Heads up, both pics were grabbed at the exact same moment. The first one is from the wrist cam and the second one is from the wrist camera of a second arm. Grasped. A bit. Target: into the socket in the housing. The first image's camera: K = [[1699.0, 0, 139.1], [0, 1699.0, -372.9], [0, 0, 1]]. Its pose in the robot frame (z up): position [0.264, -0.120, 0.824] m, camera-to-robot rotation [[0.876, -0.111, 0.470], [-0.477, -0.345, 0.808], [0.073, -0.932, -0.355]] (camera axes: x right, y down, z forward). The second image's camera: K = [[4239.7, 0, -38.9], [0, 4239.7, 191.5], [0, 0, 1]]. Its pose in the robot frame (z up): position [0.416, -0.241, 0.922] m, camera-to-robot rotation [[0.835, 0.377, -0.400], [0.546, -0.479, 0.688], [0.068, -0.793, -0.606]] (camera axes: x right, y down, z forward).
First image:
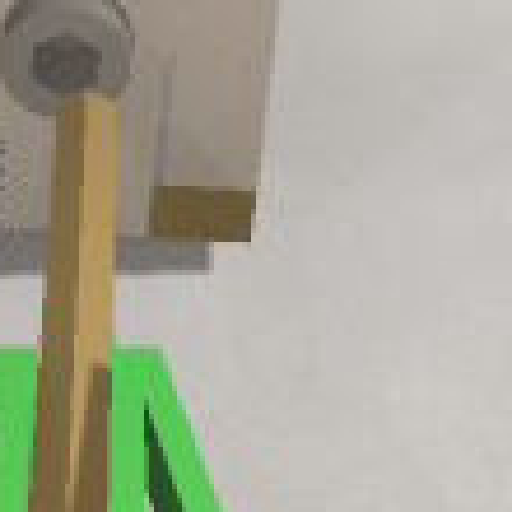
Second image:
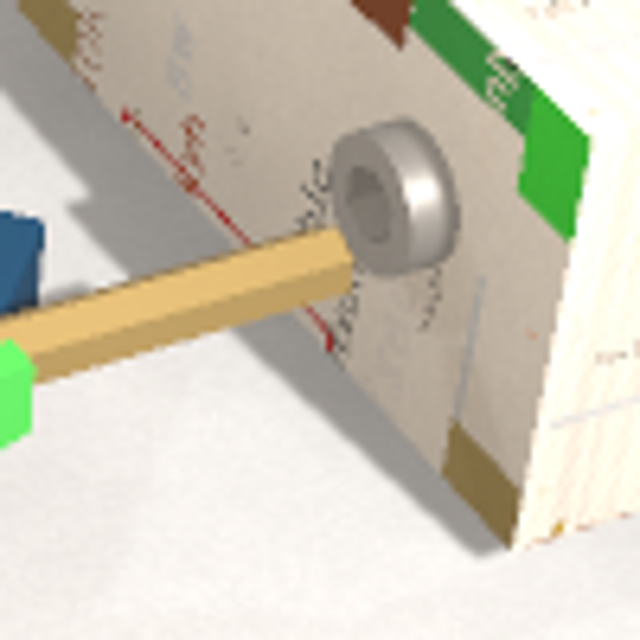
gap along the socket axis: 3.8 mm
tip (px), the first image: [87, 116]
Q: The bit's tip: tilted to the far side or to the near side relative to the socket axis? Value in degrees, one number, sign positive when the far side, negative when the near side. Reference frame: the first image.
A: 0.0
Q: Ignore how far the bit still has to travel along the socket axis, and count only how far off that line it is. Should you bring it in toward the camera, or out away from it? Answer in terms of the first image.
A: In toward the camera
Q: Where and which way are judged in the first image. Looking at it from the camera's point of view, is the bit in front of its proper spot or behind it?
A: behind
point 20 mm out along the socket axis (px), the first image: [53, 233]
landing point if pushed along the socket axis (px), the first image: [88, 87]
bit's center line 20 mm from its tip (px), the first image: [79, 296]
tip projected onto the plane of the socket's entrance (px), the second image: [381, 244]
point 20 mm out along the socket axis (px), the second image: [127, 275]
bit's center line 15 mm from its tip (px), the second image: [155, 311]
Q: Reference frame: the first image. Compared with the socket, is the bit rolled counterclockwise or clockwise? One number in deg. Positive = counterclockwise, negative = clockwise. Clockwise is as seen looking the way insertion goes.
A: 4.2
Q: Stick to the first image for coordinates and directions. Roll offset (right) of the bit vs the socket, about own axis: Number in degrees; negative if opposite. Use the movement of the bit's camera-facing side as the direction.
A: -4.2
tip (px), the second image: [337, 257]
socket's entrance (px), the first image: [65, 64]
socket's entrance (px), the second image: [369, 205]
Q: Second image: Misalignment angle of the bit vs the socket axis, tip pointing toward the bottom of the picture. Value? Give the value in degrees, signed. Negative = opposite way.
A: 0.0
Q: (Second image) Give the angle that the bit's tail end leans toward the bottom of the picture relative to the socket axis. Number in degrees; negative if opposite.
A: 0.0
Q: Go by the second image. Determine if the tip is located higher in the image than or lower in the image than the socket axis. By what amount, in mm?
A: lower, 2.9 mm
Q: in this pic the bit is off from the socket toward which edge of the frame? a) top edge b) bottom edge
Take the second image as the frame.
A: b
